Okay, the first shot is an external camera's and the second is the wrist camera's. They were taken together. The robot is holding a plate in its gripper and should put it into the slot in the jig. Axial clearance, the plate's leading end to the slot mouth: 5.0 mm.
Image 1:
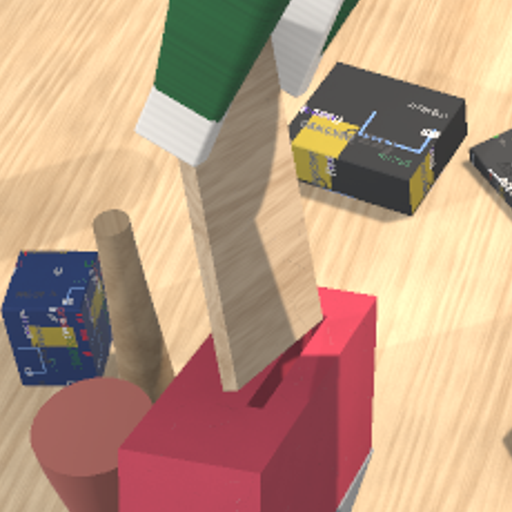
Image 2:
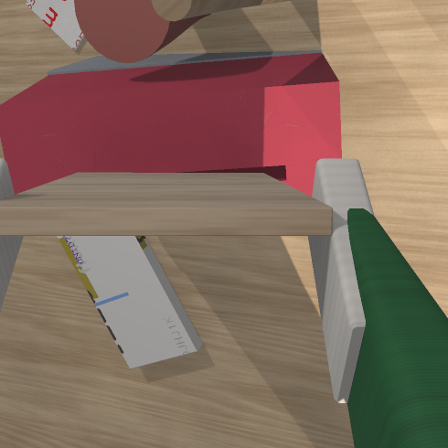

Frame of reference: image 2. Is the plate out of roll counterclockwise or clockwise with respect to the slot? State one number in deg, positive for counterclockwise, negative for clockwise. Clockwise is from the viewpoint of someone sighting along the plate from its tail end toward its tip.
-5
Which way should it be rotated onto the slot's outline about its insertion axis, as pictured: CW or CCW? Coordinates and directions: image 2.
CCW
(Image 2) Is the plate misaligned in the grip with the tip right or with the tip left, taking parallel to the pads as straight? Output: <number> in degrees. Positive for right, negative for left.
-2
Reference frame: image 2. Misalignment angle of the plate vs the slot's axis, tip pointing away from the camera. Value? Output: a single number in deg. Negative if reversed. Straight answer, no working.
16
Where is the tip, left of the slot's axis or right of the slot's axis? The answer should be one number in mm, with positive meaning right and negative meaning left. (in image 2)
-7
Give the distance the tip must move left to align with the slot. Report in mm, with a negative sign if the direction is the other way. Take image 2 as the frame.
-7
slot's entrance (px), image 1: (288, 358)
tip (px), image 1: (275, 353)
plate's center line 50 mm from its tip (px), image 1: (244, 192)
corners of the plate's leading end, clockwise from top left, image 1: (223, 391), (309, 319), (323, 319), (238, 391)
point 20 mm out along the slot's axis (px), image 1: (290, 299)
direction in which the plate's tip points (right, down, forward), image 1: [0.14, 0.97, 0.18]
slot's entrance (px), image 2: (194, 178)
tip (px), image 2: (171, 180)
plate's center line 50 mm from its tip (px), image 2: (166, 194)
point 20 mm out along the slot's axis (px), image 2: (188, 201)
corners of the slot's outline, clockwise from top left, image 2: (104, 177), (285, 165), (286, 180), (106, 192)
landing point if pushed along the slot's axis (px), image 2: (173, 174)
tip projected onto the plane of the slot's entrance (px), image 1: (275, 368)
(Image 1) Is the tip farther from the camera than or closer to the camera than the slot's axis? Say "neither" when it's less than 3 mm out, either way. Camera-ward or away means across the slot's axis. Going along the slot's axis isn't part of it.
closer
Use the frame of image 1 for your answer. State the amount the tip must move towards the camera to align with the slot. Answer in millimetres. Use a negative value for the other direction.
-6
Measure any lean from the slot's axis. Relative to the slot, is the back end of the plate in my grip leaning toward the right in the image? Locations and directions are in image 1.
No
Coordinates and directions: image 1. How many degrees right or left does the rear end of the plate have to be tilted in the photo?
11° right.
